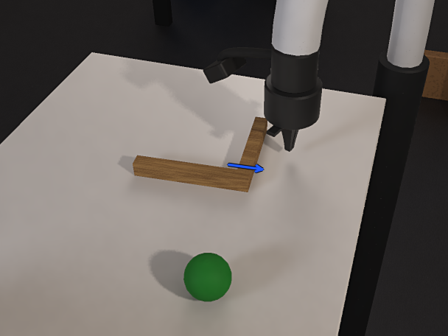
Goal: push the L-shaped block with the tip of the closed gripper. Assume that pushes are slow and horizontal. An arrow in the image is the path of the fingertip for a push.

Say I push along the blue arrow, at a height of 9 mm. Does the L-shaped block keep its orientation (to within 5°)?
Yes.
